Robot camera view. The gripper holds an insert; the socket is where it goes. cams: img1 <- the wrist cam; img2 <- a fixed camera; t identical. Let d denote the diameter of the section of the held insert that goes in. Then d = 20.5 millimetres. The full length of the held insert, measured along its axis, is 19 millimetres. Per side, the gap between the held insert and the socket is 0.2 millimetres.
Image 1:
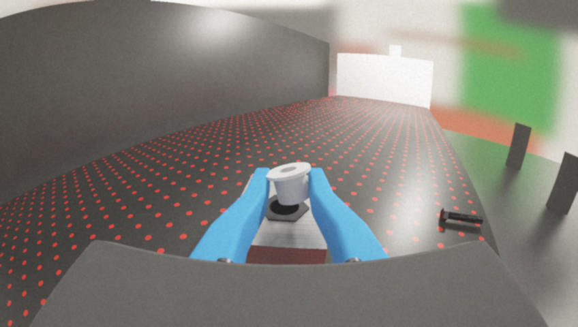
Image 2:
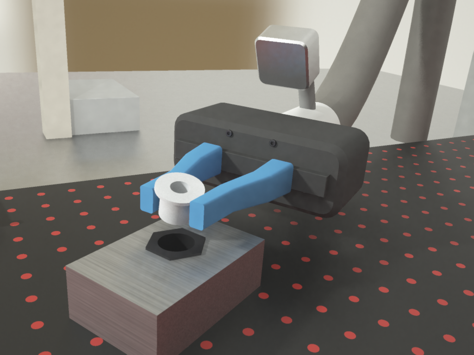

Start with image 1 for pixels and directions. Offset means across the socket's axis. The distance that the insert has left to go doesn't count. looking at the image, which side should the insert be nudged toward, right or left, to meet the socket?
left
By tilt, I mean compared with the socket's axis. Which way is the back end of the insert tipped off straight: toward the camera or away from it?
The back end is tipped away from the camera.
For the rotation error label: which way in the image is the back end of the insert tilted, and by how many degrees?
Left, 12.6°
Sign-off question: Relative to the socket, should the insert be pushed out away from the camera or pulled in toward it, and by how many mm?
Out away from the camera, 8.7 mm
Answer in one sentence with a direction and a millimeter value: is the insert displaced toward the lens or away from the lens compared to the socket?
It is displaced 8.7 mm toward the lens.
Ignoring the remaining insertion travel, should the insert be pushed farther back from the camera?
Yes.
